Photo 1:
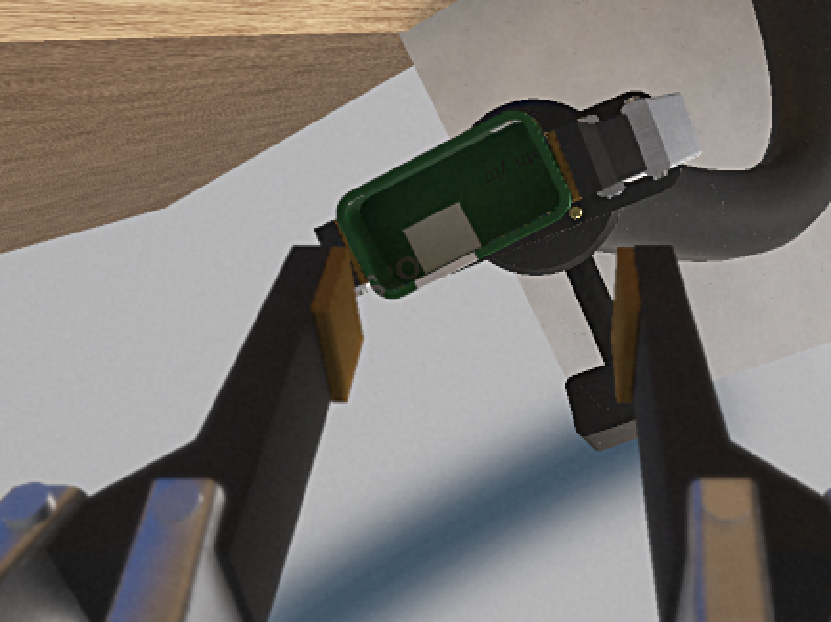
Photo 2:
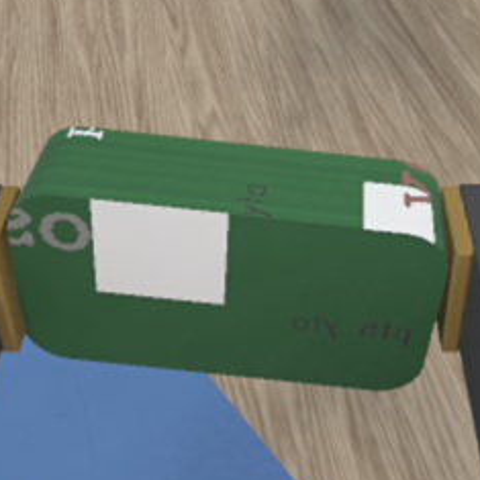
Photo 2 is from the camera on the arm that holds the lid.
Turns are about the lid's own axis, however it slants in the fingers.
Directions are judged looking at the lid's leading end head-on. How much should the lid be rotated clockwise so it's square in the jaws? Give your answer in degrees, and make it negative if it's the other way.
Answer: 5.0
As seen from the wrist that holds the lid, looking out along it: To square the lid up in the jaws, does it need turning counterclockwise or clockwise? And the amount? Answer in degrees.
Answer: 5.0° counterclockwise
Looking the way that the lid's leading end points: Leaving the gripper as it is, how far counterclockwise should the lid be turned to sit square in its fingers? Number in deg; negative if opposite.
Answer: 5.0
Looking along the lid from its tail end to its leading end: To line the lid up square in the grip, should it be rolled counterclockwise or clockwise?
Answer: Counterclockwise
